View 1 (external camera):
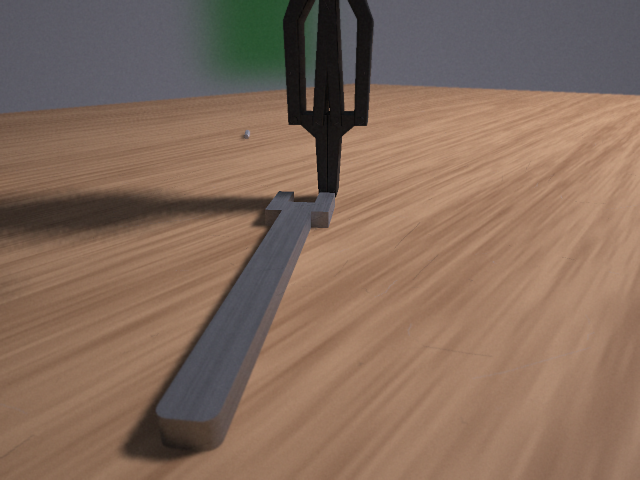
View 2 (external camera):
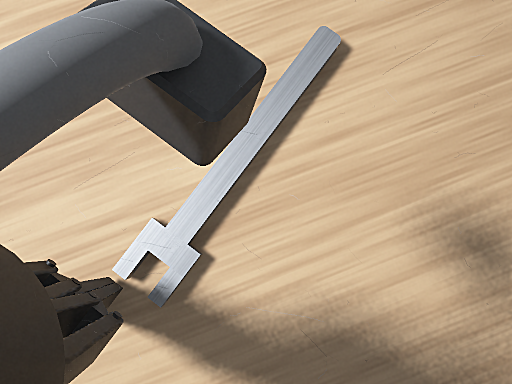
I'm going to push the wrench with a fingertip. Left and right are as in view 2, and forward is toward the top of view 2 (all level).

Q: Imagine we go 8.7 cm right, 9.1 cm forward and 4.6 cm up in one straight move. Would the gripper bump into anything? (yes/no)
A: yes
